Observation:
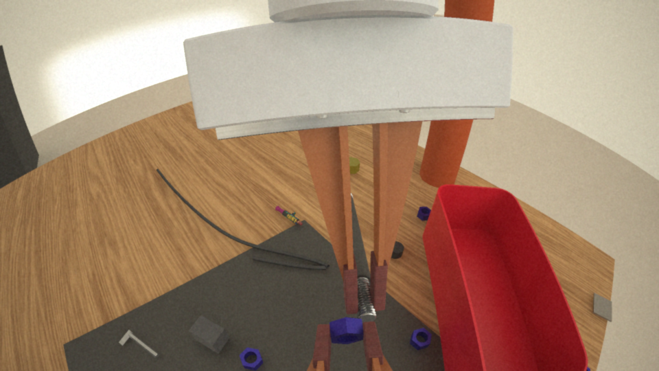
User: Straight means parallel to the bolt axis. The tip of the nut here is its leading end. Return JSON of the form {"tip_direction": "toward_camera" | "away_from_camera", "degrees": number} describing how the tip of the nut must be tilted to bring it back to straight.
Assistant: {"tip_direction": "away_from_camera", "degrees": 10}
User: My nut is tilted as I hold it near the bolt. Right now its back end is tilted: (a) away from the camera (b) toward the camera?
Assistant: a
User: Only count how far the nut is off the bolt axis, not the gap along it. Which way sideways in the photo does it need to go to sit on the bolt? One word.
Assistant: right
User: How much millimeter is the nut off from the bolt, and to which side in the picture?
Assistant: 13.5 mm to the left
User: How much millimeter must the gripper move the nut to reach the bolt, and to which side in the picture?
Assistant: 13.5 mm to the right
